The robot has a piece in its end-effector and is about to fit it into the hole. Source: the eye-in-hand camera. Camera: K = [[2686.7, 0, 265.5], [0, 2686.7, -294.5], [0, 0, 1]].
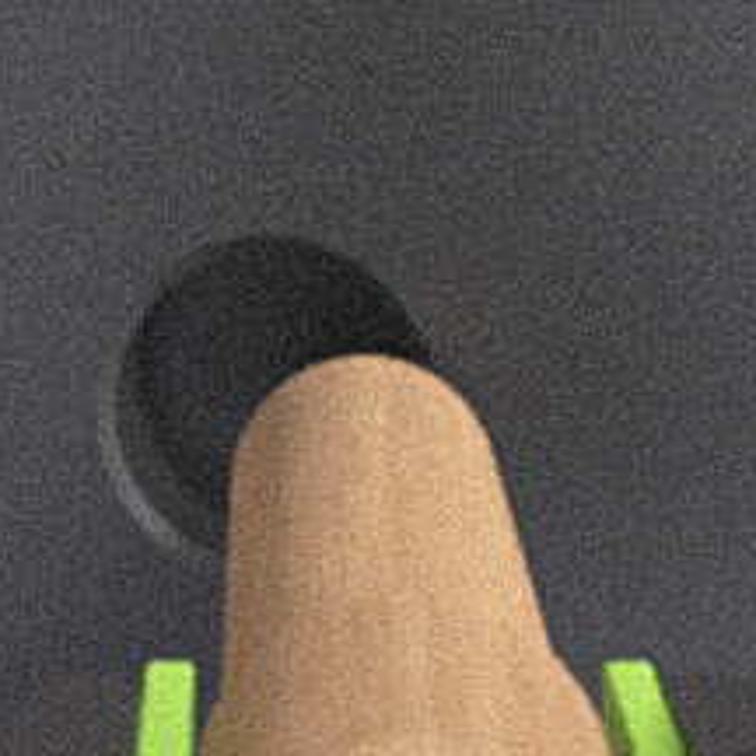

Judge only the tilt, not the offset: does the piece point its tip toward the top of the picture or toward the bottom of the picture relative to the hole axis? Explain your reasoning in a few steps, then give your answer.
Tip at (363, 489)
30 mm back along its center line: (386, 671)
If it were straight, that would be at (354, 605)
The difference has a component of 66.5 px toward the bottom of the picture
At about 21.51 px/mm, that's 66.5 / 21.51 = 3.1 mm
Its tail end leans asin(3.1 / 30) = 6° that way, so its tip points toward the top of the picture
Answer: up

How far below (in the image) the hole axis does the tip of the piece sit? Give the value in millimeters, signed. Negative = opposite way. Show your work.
Tip at (363, 489), hole at (266, 408)
Gap along the axis ≈ 8.9 mm
Pushed straight in, it lands at (365, 462)
Its miss has a component of 53.3 px toward the bottom of the picture
Scale that way ≈ 16.38 px/mm
Offset = 53.3 / 16.38 = 3.3 mm
Answer: 3.3

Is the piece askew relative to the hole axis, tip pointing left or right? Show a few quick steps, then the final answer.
Tip at (363, 489)
30 mm back along its center line: (386, 671)
If it were straight, that would be at (354, 605)
The difference has a component of 31.2 px right
At about 20.89 px/mm, that's 31.2 / 20.89 = 1.5 mm
Its tail end leans asin(1.5 / 30) = 3° that way, so its tip points left
Answer: left

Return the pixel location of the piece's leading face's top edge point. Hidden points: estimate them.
(363, 357)

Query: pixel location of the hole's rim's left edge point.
(113, 407)

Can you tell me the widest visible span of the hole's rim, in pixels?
315 px

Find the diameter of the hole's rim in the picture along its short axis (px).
306 px

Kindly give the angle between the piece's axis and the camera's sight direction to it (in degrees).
16°

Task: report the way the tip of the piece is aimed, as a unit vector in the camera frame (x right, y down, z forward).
[0.00, 0.00, 1.00]
